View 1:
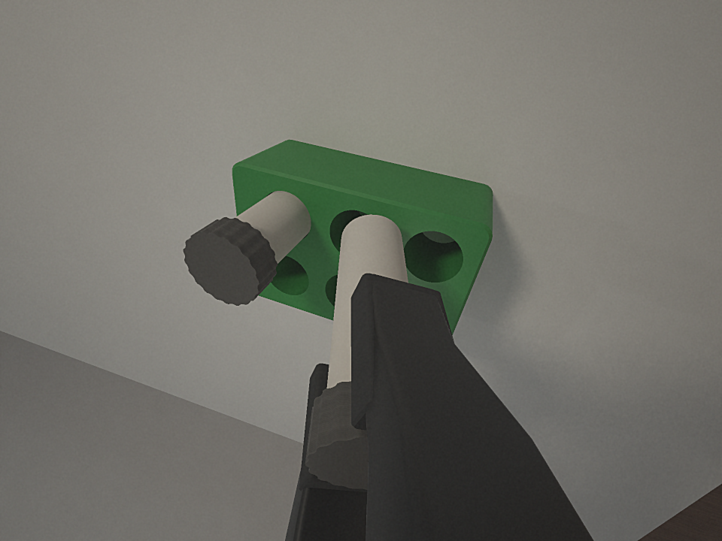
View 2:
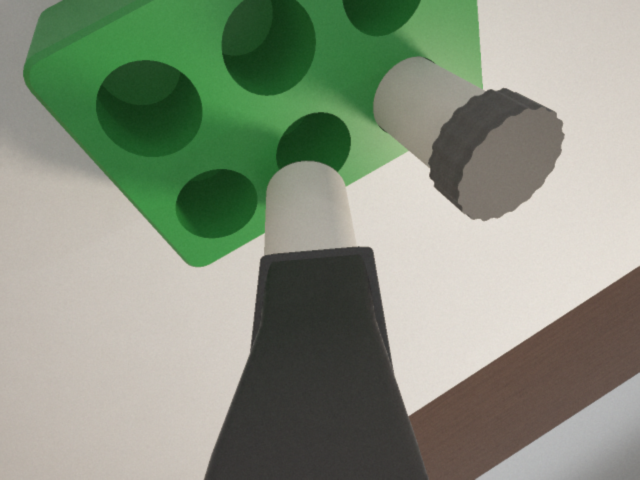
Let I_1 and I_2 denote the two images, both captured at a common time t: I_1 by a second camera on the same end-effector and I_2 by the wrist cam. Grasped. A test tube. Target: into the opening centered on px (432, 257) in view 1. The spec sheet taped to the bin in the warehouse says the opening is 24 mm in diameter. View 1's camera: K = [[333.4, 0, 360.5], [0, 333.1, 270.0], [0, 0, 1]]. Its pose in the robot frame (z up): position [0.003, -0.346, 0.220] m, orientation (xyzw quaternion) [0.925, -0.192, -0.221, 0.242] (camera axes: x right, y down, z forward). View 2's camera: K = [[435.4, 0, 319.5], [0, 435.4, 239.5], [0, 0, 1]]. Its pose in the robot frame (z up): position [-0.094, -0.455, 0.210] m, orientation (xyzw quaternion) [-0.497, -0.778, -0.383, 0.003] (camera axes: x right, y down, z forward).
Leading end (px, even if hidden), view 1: (371, 239)
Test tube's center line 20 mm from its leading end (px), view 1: (372, 273)
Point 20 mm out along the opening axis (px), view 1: (423, 286)
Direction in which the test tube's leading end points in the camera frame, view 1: [0.01, -0.65, 0.76]
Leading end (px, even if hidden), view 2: (306, 193)
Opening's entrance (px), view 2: (218, 205)
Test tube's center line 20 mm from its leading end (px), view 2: (309, 239)
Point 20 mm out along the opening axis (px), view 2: (234, 246)
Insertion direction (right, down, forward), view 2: [-0.39, -0.59, 0.71]
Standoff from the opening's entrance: 8 mm
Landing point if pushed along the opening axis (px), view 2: (296, 179)
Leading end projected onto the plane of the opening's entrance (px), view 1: (377, 229)
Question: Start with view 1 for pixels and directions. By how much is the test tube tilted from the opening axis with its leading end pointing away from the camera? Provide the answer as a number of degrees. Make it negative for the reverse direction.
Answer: -1
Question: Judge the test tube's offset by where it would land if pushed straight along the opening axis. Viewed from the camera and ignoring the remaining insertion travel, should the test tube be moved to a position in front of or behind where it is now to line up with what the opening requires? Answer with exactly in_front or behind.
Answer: behind
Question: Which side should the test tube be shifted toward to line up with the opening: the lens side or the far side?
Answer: the far side
